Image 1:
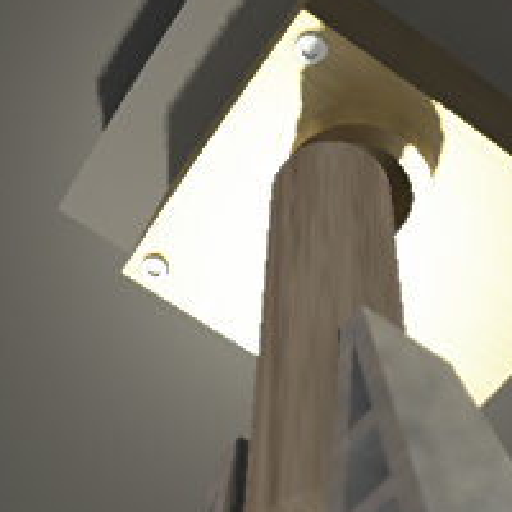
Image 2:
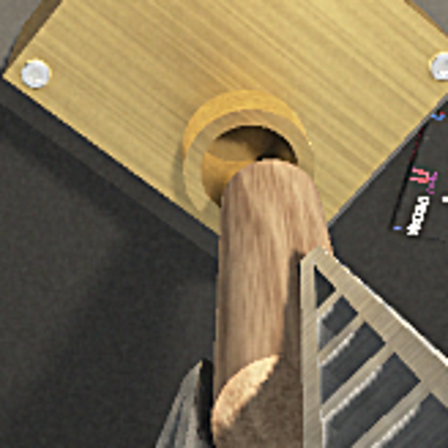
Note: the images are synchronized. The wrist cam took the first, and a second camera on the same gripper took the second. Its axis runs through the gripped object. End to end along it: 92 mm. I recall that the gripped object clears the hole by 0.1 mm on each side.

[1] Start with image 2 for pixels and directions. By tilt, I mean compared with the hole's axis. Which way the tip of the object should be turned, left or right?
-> It should be turned to the left.
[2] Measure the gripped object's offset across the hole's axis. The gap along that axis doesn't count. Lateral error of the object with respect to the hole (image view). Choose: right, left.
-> Right
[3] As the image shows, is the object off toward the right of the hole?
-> Yes
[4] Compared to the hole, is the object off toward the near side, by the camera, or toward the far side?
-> Toward the far side, 5.6 mm.
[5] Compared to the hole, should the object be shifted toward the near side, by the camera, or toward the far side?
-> Toward the near side, 5.6 mm.
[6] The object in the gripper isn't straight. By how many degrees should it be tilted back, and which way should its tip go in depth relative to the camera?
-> 6°, tip toward the camera
